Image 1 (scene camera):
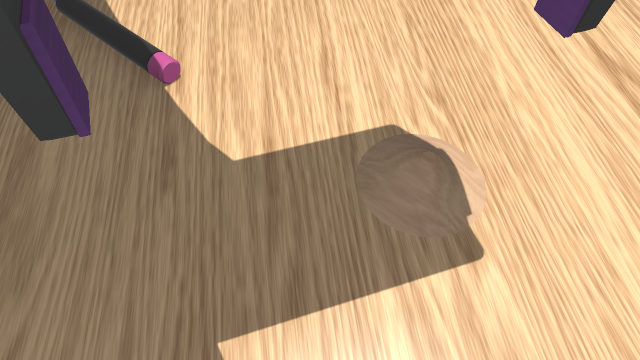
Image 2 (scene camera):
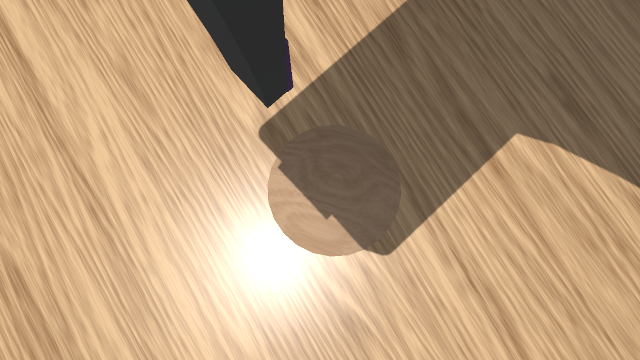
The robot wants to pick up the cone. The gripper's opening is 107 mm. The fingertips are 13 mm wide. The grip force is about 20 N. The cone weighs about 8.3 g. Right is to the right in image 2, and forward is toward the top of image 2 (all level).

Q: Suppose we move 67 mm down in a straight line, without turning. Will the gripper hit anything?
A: No
